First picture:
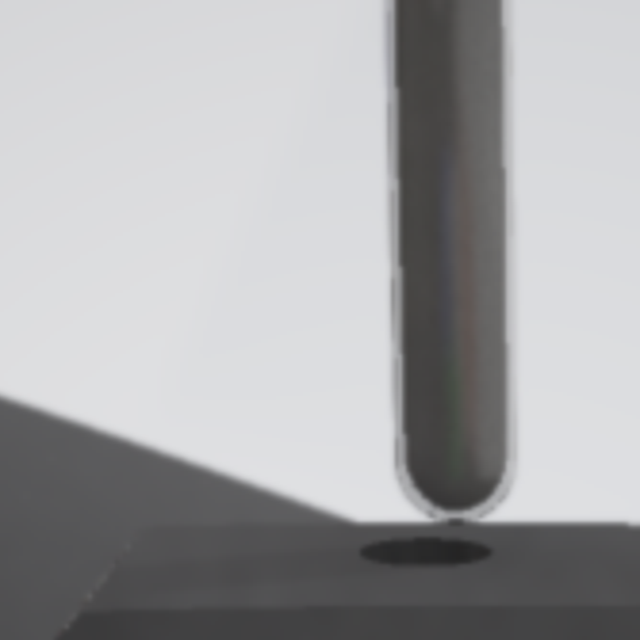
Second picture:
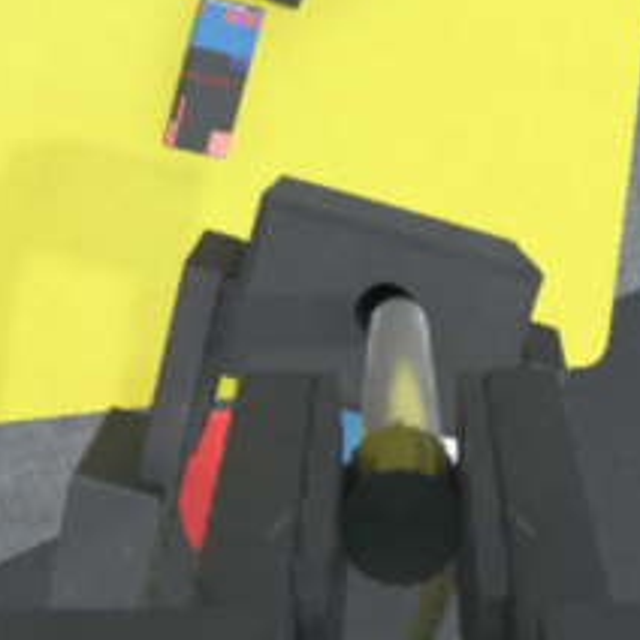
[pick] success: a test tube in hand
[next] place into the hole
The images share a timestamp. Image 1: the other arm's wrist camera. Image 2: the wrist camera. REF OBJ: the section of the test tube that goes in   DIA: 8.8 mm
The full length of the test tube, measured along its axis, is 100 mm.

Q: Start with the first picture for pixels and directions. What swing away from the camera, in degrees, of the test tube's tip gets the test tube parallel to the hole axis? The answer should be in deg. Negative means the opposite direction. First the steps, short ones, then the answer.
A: If it were straight, the test tube would be seen about 79° from end-on
It's seen about 78° from end-on
Its rear end leans 79 - 78 = 1° toward the camera, so its tip points away from the camera
=> -1
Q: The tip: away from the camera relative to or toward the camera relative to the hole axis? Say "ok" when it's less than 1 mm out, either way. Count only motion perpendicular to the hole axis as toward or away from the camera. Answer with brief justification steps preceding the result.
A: Tip at x=456, y=521, hole at x=425, y=551
Gap along the axis ≈ 2.4 mm
Pushed straight in, it lands at x=456, y=552
Its miss has a component of 1.3 px toward the camera
Scale that way ≈ 2.93 px/mm
Offset = 1.3 / 2.93 = 0.4 mm
=> ok
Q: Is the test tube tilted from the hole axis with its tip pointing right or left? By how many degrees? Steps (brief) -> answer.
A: Tip at x=456, y=521
30 mm back along its center line: x=450, y=110
If it were straight, that would be at x=457, y=110
The difference has a component of 7.2 px left
At about 14.41 px/mm, that's 7.2 / 14.41 = 0.5 mm
Its rear end leans asin(0.5 / 30) = 1° that way, so its tip points right
=> Right, 1°
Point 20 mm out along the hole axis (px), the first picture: x=425, y=282
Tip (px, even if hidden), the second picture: x=398, y=321
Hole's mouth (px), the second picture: x=385, y=312
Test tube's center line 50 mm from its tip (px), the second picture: x=399, y=393
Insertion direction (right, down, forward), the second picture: [-0.02, -0.33, 0.95]
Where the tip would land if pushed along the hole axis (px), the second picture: x=398, y=318
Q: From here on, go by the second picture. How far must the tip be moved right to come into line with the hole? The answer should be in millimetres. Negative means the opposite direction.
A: -2.0
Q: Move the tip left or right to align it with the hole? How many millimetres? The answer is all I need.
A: Left, 2.0 mm
